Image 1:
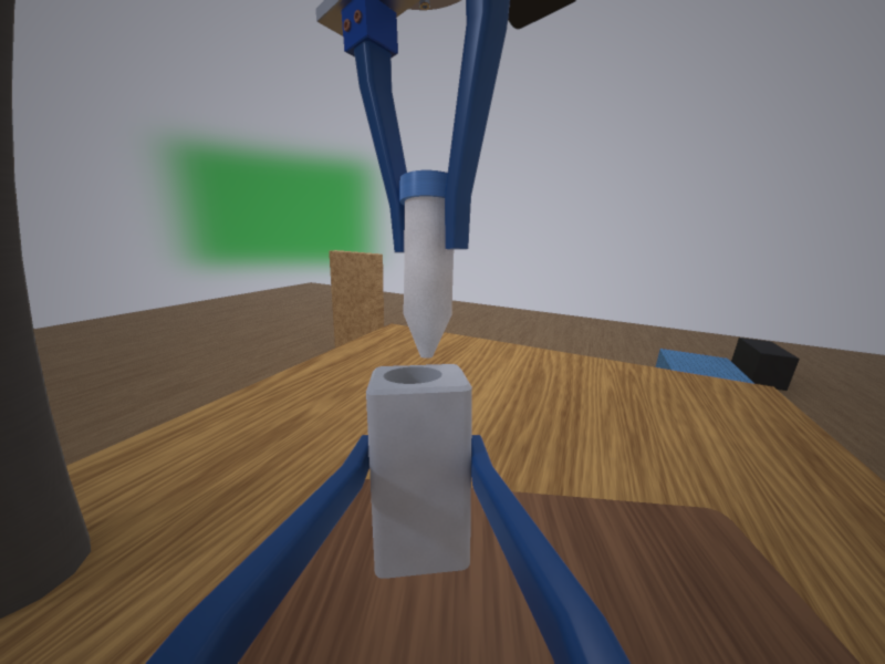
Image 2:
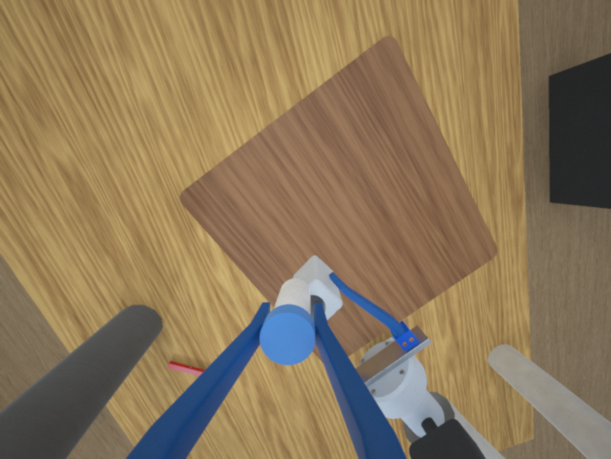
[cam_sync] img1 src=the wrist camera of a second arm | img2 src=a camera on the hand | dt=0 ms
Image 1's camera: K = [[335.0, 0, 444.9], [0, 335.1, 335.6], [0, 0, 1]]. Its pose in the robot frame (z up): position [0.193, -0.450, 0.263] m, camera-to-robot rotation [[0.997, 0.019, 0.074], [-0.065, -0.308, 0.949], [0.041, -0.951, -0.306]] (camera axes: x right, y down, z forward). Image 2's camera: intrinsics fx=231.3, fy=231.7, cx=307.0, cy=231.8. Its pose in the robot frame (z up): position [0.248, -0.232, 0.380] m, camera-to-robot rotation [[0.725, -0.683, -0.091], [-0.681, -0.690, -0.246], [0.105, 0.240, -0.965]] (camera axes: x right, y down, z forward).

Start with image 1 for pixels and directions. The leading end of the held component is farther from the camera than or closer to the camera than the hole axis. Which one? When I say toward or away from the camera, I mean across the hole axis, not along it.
farther
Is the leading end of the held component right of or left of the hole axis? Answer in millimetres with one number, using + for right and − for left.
6
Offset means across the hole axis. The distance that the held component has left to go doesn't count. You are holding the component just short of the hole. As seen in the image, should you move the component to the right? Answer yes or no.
No
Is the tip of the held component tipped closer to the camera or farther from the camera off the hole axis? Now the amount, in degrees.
closer, 2°
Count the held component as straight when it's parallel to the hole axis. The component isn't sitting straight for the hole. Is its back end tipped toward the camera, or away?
Away
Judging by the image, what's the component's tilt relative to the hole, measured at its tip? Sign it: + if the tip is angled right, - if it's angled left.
-2°
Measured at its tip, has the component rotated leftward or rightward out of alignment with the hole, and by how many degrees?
Leftward, 2°
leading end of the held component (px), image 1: (426, 356)
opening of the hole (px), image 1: (412, 374)
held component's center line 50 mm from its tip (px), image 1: (429, 248)
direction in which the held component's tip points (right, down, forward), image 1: [-0.03, 0.99, 0.13]
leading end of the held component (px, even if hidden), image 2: (297, 284)
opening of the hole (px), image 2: (312, 307)
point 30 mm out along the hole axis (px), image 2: (312, 328)
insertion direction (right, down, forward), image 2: [0.01, -0.17, 0.99]
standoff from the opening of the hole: 1 mm
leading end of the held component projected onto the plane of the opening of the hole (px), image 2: (297, 283)
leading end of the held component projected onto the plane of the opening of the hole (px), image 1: (426, 359)
